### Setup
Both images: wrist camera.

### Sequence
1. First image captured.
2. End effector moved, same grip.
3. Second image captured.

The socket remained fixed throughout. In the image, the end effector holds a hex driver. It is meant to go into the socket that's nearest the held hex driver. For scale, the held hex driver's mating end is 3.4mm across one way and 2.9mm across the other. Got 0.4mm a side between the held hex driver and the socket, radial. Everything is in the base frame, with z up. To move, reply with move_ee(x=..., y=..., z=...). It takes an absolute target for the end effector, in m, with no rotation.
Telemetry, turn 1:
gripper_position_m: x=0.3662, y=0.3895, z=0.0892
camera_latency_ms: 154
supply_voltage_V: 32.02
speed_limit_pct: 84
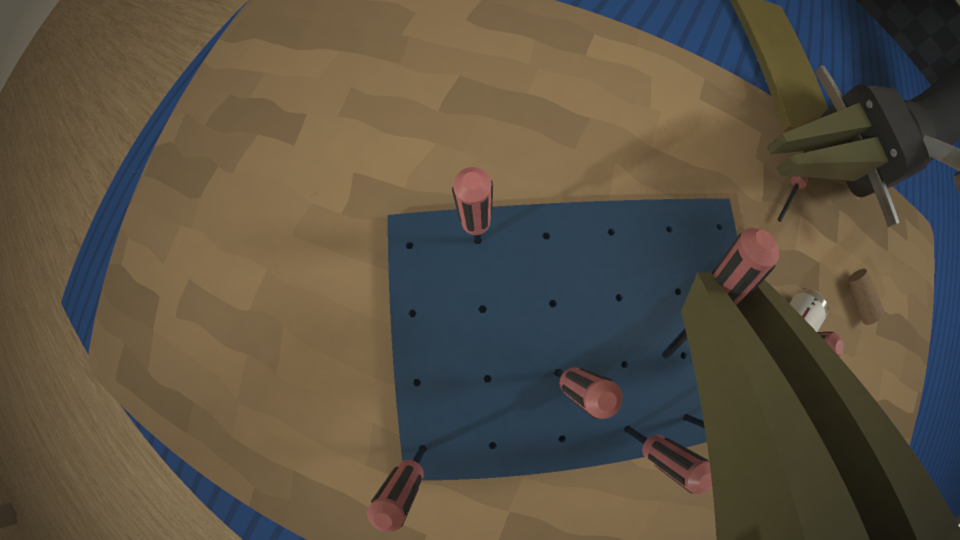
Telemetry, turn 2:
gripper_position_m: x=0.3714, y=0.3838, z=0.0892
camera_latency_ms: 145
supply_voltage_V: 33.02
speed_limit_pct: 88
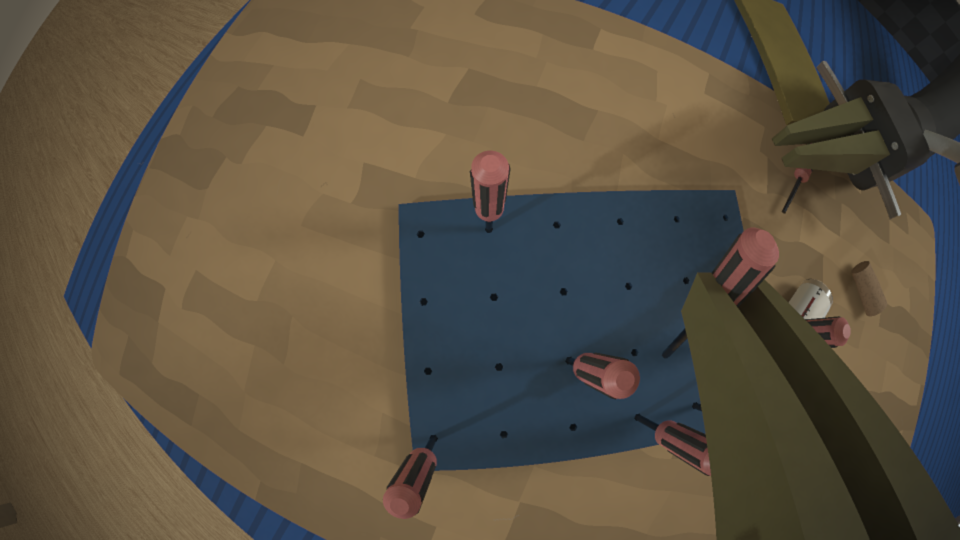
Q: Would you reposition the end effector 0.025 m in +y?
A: move_ee(x=0.3714, y=0.4088, z=0.0892)
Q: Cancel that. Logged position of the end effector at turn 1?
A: x=0.3662, y=0.3895, z=0.0892
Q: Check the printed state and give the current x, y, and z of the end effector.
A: x=0.3714, y=0.3838, z=0.0892
